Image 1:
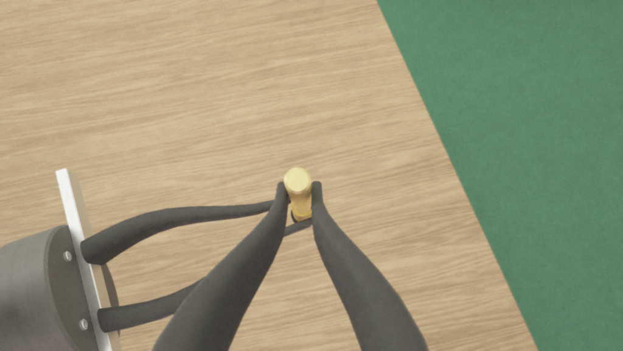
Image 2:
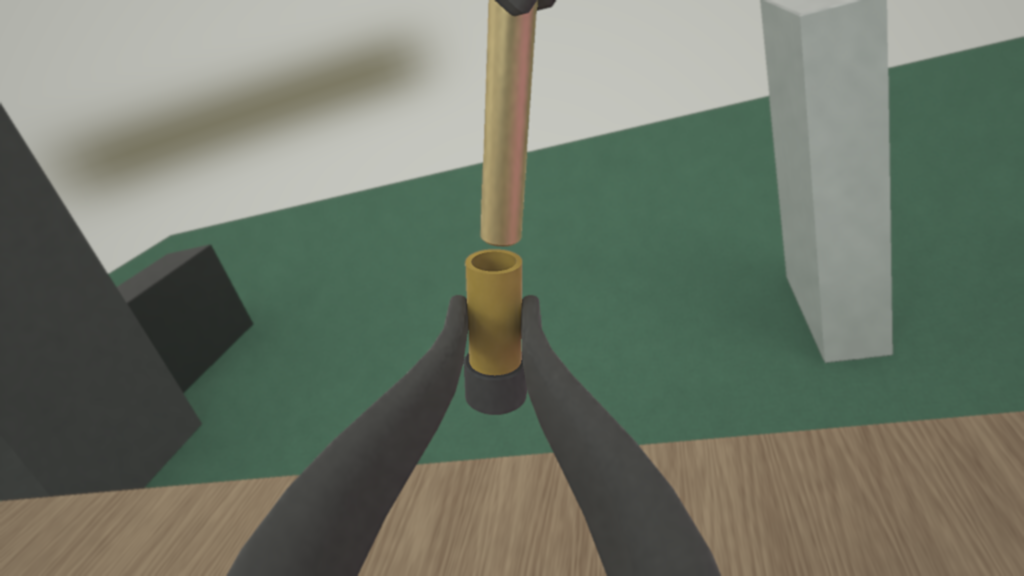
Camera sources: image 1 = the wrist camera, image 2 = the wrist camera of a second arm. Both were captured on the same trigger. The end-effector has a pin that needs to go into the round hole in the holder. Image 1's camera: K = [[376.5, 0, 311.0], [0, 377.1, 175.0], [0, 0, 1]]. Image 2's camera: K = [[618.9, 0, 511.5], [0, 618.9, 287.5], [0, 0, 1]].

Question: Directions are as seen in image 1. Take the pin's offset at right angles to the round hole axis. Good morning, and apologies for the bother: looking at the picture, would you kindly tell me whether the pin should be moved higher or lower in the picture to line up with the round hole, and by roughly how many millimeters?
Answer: Higher, by 2 mm
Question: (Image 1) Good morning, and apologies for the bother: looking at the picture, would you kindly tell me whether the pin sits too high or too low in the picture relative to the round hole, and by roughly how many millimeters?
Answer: Too low, by 2 mm
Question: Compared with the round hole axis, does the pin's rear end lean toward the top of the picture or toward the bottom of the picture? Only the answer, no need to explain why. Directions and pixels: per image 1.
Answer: Down
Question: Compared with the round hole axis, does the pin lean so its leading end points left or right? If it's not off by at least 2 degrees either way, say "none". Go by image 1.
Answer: none
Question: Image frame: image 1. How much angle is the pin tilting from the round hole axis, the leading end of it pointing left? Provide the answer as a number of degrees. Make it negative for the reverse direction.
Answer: 0.0
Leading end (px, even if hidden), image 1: [302, 206]
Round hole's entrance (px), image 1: [302, 204]
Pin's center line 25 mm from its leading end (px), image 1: [301, 199]
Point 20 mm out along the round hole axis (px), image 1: [301, 197]
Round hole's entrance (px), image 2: [493, 261]
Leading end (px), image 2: [500, 239]
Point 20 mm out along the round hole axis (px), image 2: [492, 177]
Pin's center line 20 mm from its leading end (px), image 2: [505, 152]
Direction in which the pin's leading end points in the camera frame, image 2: [-0.06, 0.87, 0.50]
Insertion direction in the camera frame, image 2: [0.00, 0.88, 0.48]
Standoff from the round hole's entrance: 6 mm
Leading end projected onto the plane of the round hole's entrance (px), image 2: [501, 262]
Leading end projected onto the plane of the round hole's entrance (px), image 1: [302, 207]
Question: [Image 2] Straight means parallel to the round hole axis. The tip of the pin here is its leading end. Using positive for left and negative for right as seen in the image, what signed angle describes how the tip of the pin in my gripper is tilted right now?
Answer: 3.1°
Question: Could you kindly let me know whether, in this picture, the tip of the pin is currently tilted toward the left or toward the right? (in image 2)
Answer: The tip is tilted toward the left.
